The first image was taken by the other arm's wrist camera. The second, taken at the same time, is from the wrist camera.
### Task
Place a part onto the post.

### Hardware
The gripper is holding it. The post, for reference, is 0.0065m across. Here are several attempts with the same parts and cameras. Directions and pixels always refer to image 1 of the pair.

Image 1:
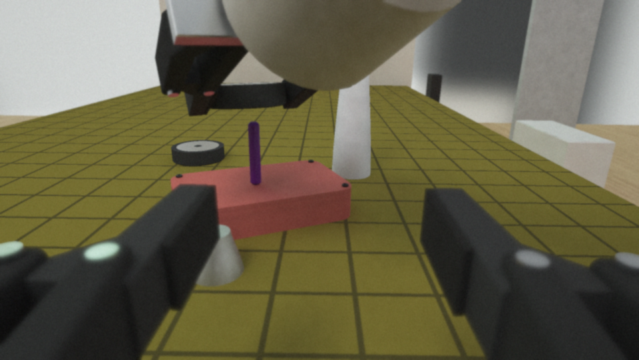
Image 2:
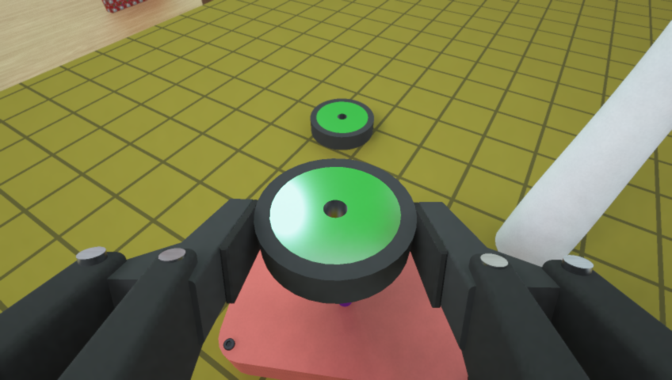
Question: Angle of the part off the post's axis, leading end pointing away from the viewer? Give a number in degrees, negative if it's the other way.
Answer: -4
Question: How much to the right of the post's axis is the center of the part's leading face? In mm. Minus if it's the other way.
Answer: -3.7
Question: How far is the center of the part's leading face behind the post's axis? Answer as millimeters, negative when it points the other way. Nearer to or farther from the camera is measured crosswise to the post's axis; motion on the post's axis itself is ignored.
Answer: -0.5
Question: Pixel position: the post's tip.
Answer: (253, 121)
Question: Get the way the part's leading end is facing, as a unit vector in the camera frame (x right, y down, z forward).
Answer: [0.03, 0.97, 0.25]

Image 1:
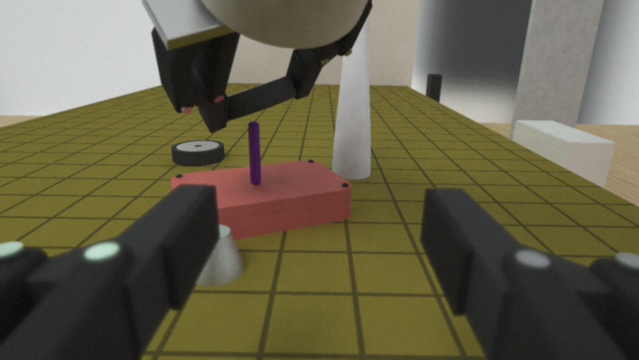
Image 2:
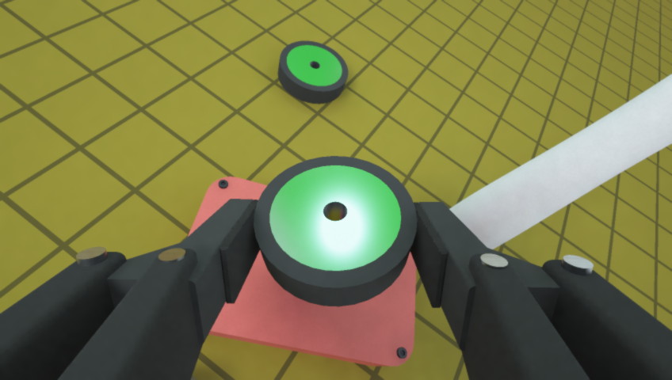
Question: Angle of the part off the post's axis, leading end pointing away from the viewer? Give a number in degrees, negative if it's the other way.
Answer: -6
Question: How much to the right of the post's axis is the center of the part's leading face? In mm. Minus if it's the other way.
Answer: 3.9
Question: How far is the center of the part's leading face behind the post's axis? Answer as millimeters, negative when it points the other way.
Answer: 1.9
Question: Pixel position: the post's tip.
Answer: (253, 121)
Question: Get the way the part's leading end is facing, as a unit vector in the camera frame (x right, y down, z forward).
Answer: [0.32, 0.91, 0.26]

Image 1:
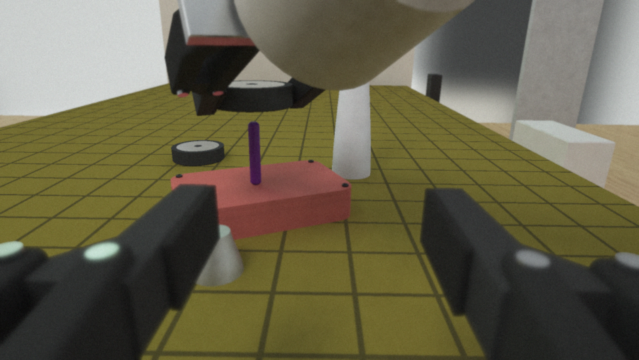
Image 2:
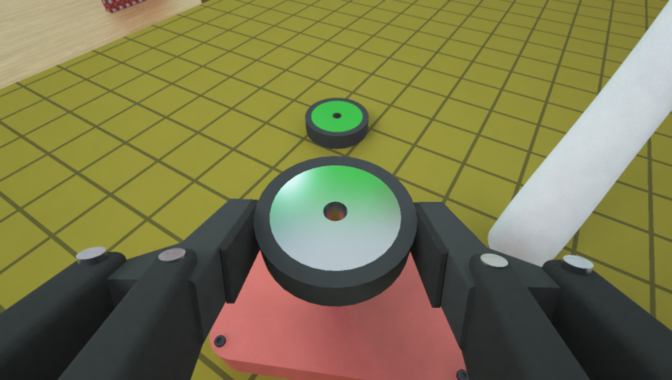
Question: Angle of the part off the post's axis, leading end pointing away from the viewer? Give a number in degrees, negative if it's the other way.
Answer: 0
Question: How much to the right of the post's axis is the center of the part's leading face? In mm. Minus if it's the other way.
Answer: 0.0
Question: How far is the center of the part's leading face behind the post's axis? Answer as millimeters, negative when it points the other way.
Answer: 0.0
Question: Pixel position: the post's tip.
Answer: (253, 121)
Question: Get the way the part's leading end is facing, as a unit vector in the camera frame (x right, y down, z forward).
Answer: [-0.01, 0.95, 0.32]

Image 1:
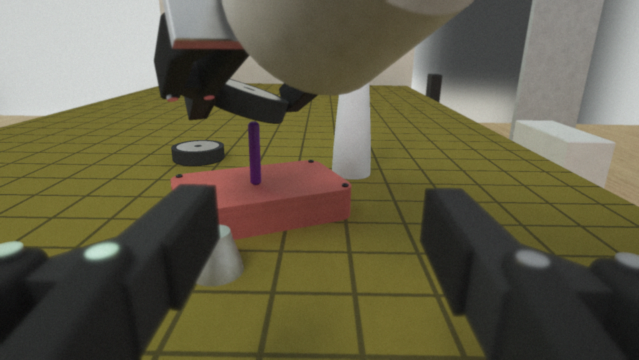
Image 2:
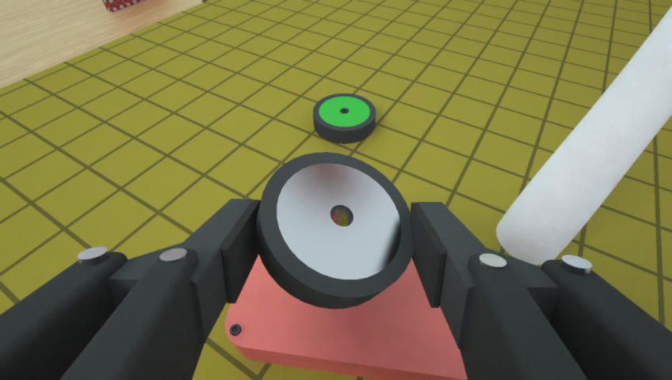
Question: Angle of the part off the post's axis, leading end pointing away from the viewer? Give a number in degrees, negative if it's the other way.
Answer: 0
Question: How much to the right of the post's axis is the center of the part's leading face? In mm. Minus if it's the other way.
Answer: -5.5
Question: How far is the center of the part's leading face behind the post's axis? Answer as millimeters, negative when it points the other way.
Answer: -5.6
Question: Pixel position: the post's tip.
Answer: (253, 121)
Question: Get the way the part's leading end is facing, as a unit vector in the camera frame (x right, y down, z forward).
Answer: [-0.33, 0.91, 0.24]
